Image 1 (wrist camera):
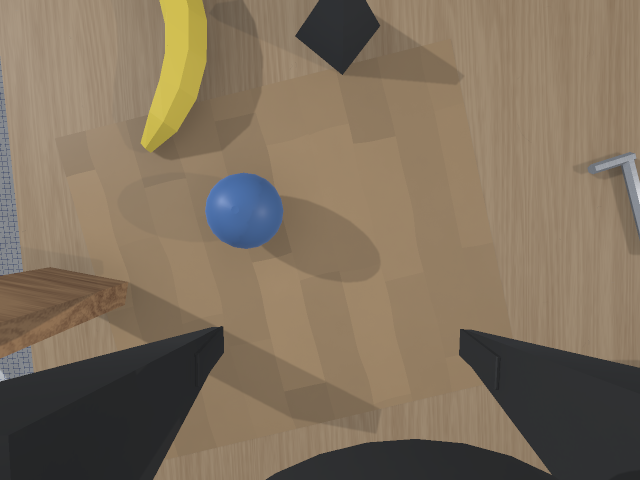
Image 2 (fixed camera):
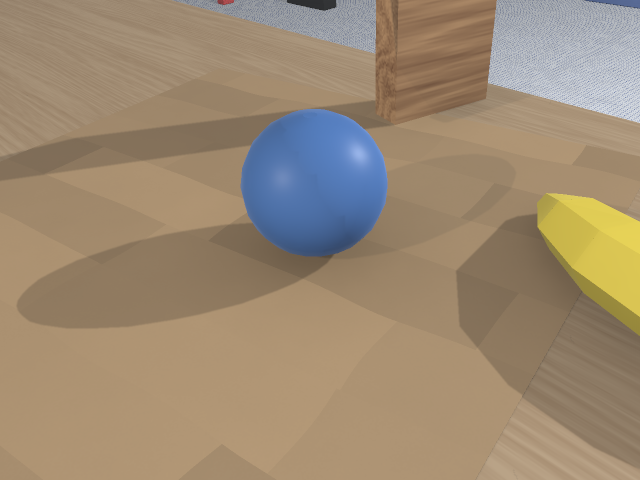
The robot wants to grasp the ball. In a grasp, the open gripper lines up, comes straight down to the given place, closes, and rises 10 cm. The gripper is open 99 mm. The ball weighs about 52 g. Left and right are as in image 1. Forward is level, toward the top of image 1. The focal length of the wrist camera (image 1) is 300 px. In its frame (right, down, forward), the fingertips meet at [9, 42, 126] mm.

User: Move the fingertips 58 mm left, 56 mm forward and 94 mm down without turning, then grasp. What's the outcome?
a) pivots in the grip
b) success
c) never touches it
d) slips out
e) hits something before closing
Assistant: b

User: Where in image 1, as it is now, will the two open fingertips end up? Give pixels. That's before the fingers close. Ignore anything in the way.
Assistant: [183, 212] and [321, 214]
